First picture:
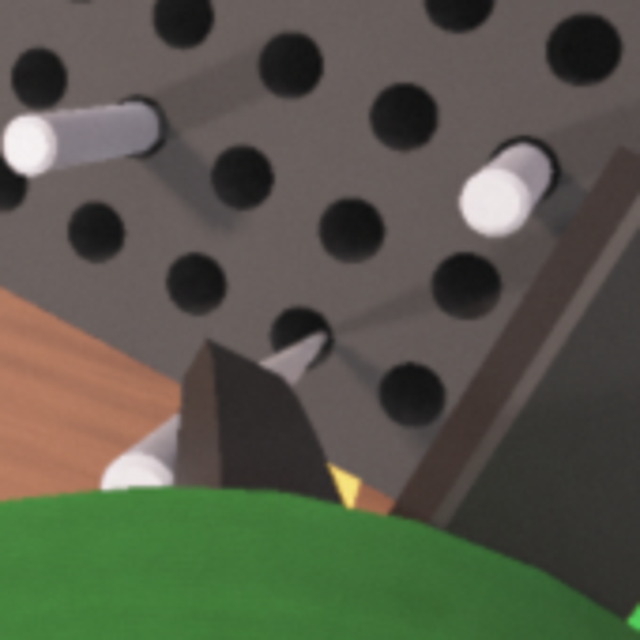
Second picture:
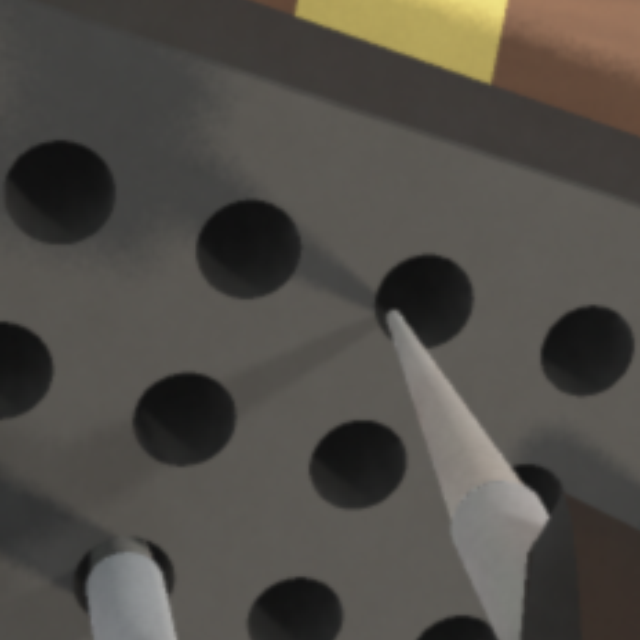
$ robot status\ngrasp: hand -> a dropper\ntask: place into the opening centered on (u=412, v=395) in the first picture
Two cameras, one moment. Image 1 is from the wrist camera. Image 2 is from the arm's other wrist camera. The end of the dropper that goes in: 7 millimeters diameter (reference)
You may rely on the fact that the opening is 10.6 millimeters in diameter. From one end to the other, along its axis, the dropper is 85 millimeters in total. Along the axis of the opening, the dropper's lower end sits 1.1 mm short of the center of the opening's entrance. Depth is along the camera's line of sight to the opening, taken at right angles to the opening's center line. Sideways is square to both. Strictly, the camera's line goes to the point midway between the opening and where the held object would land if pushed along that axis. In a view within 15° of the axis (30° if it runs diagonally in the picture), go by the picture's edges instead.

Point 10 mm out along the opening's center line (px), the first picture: x=401, y=412
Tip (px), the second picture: x=393, y=317
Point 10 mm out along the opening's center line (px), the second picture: x=264, y=283
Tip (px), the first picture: x=322, y=336
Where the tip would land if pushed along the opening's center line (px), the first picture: x=323, y=335
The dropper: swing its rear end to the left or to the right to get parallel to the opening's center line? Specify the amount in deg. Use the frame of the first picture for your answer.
1° left
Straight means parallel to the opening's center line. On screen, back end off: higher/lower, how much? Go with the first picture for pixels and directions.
Higher, 2°
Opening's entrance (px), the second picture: x=249, y=249
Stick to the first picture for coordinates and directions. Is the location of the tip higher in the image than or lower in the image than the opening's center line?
Higher
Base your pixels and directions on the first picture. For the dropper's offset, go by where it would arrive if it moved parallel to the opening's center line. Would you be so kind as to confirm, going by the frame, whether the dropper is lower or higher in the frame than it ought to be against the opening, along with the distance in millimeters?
Higher, 8.5 mm
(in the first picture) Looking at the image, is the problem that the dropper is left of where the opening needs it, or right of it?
It's left of it.
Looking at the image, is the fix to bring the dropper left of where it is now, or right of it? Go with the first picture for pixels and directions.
The fix is to bring it right.
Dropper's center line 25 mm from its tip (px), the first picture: x=284, y=369
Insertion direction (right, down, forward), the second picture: [-0.26, -0.37, 0.89]
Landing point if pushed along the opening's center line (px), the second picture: x=390, y=313
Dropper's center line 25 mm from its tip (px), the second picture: x=446, y=422
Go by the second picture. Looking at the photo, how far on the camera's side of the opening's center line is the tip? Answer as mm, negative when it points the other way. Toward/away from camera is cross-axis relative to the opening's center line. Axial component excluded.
-13.4
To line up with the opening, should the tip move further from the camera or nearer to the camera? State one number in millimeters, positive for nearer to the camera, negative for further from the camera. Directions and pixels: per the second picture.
13.4
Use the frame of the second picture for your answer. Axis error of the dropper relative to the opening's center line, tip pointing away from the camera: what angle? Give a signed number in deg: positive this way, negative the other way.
-1
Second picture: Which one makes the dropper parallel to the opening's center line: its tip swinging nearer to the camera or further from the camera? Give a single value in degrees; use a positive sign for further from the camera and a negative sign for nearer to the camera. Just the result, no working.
1
